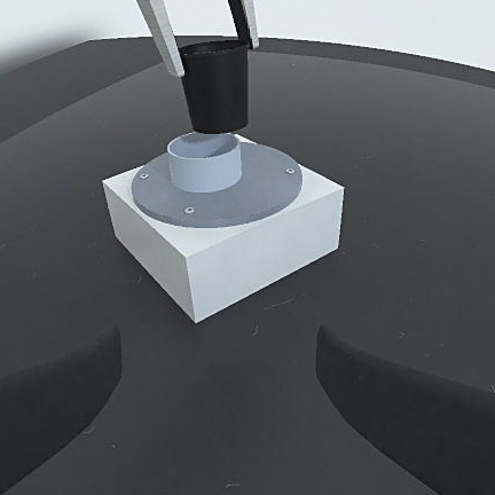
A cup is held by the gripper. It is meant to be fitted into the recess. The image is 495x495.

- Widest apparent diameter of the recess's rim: 69 px
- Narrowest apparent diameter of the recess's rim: 26 px
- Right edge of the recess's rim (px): (237,141)
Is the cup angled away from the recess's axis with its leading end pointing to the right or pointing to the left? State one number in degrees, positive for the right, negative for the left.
2
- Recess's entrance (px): (203,143)
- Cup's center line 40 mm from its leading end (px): (212,61)
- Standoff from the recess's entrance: 10.3 mm
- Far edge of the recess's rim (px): (203,131)
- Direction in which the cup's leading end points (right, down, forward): [0.11, 0.76, 0.65]
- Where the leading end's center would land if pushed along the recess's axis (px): (221,139)
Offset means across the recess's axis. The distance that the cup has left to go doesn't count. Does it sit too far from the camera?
Yes.
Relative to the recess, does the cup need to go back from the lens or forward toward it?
Forward toward the lens, 4.6 mm.
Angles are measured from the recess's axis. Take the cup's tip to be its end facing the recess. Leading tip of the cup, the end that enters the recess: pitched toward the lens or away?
Toward the lens
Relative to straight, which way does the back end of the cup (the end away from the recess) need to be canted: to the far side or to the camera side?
Camera side
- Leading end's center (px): (220,124)
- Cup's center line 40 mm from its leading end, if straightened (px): (215,61)
